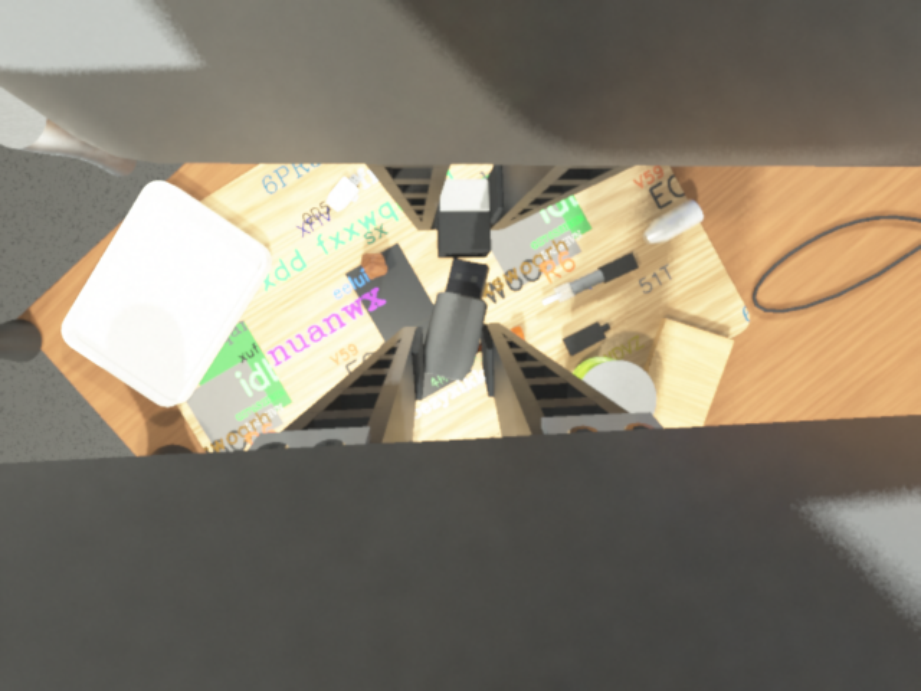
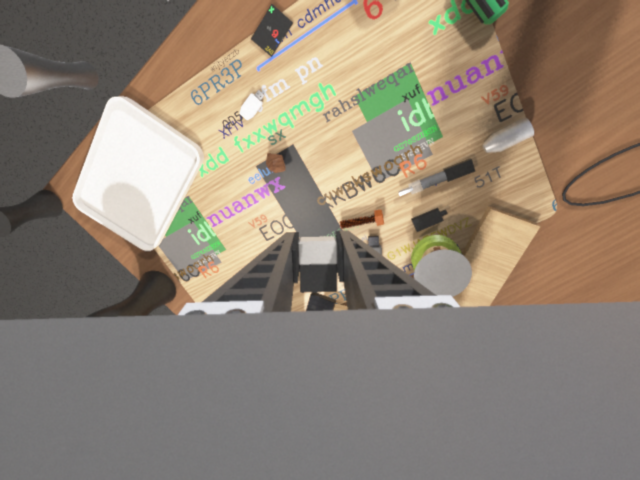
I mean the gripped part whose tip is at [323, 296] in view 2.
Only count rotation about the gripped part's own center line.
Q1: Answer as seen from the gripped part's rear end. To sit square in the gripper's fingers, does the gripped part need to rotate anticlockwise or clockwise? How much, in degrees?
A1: 12 degrees clockwise
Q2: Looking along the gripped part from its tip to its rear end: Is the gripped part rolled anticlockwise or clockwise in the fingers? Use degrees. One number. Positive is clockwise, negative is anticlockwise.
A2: 12
